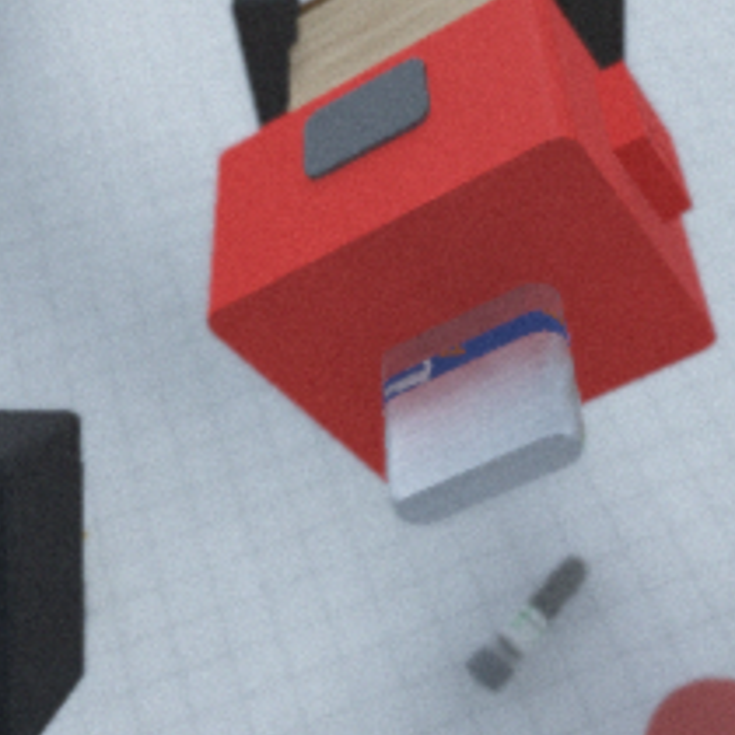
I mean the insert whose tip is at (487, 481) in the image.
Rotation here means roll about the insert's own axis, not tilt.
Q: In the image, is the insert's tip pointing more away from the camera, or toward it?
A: Toward

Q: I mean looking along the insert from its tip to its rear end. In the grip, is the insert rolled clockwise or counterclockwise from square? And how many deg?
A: 26° counterclockwise

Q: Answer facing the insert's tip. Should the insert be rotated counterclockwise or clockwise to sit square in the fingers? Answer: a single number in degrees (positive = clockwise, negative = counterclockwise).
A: 26

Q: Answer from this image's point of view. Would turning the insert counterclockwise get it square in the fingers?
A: No
